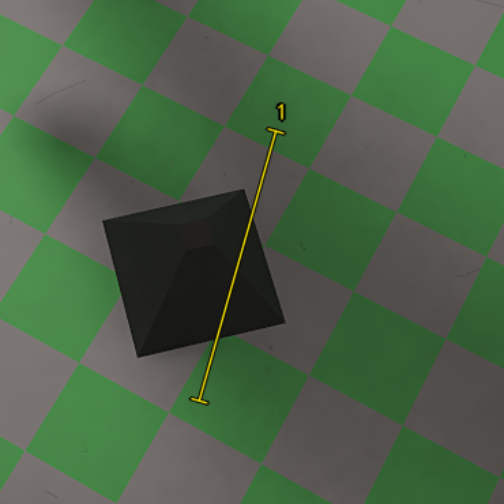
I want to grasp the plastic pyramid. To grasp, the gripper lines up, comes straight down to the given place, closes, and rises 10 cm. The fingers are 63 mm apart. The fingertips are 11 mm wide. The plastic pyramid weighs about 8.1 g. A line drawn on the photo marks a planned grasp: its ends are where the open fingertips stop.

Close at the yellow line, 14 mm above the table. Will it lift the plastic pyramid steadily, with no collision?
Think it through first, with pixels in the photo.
Open fingertips: (199, 400) and (275, 131)
Way in: clear.
The fingers overlap it by 6 mm from their tips.
They meet a corner or a slope.
That's too steep for friction to hold.
Answer: No.
